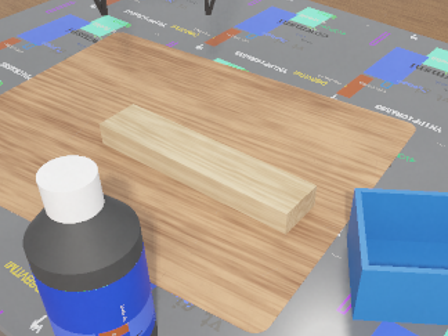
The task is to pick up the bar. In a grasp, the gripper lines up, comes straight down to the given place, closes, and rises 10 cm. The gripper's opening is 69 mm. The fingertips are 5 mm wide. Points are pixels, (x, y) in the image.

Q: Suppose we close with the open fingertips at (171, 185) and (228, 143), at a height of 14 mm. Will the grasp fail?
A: No
